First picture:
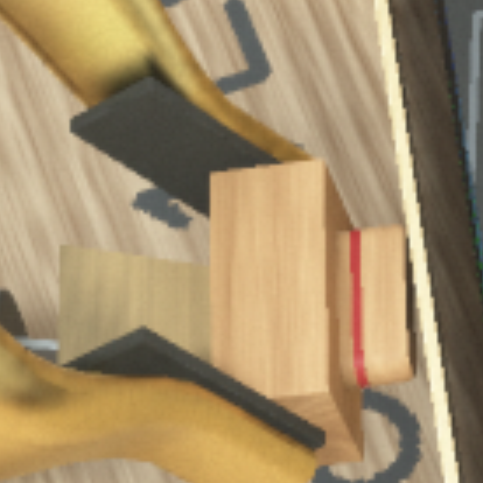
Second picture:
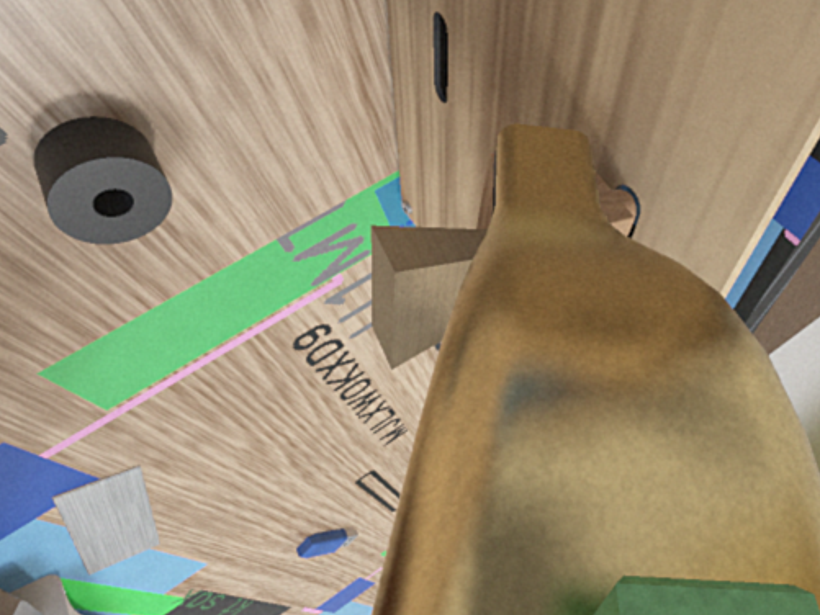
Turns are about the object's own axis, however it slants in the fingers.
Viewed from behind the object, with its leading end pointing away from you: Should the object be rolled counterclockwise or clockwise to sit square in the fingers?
Counterclockwise
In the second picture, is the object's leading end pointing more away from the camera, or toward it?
Away
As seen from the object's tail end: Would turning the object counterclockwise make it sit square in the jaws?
Yes
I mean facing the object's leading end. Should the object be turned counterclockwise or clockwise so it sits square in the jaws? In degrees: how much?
Clockwise, 3.8 deg
